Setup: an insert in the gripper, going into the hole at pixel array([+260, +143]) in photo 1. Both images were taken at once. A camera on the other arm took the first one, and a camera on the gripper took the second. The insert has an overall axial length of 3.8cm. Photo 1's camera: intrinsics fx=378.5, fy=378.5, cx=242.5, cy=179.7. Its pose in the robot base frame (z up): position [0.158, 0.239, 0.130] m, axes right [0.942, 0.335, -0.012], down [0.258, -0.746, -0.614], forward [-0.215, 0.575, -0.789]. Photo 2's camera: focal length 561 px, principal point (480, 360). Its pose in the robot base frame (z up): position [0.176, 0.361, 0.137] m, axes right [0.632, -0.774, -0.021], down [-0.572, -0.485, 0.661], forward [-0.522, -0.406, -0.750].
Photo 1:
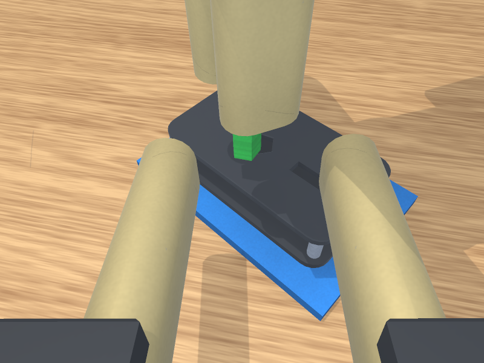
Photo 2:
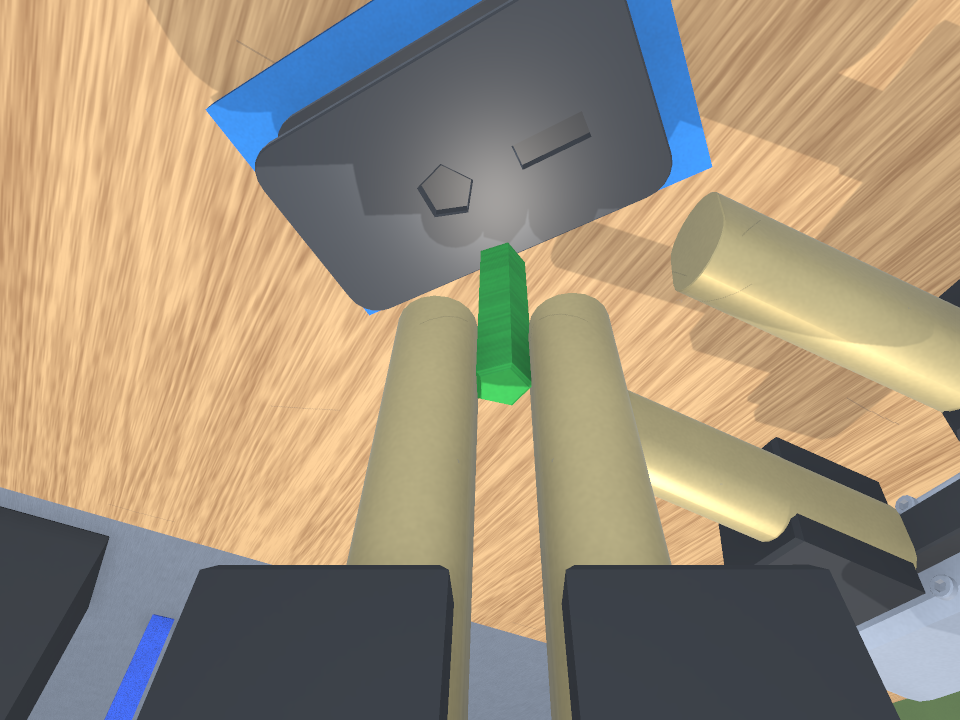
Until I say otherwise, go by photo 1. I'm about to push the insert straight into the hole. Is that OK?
No. Roll the insert 25.0 degrees counterclockwise, as seen from its back end. Shift the insert 5.0 mm right and 14.4 mm to the far side. Then guide it straight in.
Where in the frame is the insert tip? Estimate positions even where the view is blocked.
(245, 151)
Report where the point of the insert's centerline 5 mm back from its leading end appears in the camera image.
(245, 141)
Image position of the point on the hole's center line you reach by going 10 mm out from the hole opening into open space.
(260, 124)
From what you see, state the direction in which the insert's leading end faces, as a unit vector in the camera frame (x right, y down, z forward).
[0.01, 0.61, 0.79]
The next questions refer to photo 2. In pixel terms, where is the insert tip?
(500, 261)
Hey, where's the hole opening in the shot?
(446, 192)
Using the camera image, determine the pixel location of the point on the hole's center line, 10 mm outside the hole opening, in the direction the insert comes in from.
(443, 214)
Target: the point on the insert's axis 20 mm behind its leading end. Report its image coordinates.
(501, 319)
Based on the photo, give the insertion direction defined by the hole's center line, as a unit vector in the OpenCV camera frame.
[0.02, -0.66, 0.75]
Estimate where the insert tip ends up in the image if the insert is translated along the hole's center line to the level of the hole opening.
(500, 235)
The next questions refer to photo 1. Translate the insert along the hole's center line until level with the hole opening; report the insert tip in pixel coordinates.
(246, 172)
